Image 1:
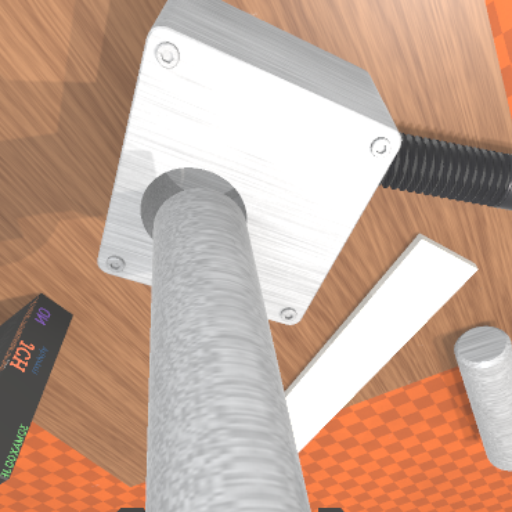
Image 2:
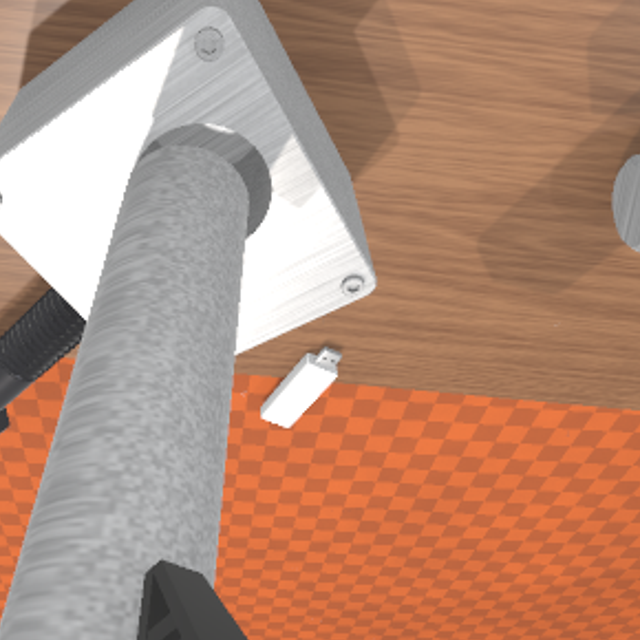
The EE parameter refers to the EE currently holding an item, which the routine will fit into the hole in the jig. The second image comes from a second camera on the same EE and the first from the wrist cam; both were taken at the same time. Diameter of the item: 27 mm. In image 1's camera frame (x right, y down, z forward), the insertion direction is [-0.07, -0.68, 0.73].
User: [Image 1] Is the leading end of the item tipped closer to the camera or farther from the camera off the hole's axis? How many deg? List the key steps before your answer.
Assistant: If it were straight, the item would be seen about 32° from end-on
It's seen about 31° from end-on
Its tail end leans 32 - 31 = 1° closer to the camera, so its leading end points farther from the camera
Final answer: 1° farther
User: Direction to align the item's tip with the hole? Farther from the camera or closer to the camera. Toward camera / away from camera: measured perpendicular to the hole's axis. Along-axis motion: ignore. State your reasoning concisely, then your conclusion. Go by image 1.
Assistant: Image 1: leading end at [200, 227], hole at [194, 217]
Image 2: leading end at [187, 196], hole at [201, 193]
Let g be the gap along the axis, d the offset away from image 1's camera, and s the offset to the right in image 1
s ≈ 2.2 mm
In image 1 it looks 2.5 mm out along the axis: 0.52 g + 0.86 d - 0.01 s = 2.5
In image 2 it looks 0.9 mm out along the axis: 0.48 g - 0.61 d + 0.63 s = 0.9
Solving: g = 1.5 mm, d = 2.0 mm
Final answer: Closer
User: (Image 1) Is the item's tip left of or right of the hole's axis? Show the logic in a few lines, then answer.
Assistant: Leading end at [200, 227], hole at [194, 217]
Gap along the axis ≈ 1.6 mm
Pushed straight in, it lands at [201, 224]
Its miss has a component of 7.7 px right
Scale that way ≈ 3.46 px/mm
Offset = 7.7 / 3.46 = 2.2 mm
Final answer: Right
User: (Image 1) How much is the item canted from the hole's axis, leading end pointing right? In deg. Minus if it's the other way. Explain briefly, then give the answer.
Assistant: Leading end at [200, 227]
50 mm back along its center line: [211, 341]
If it were straight, that would be at [183, 344]
The difference has a component of 27.3 px right
At about 4.49 px/mm, that's 27.3 / 4.49 = 6.1 mm
Its tail end leans asin(6.1 / 50) = 7° that way, so its leading end points left
Final answer: -7
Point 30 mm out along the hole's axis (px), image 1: [184, 278]
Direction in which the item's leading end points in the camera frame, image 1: [-0.20, -0.66, 0.72]
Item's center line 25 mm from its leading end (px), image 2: [173, 273]
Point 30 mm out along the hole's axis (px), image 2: [196, 273]
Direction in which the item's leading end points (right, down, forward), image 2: [0.10, -0.79, 0.60]
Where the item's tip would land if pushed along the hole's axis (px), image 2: [188, 193]
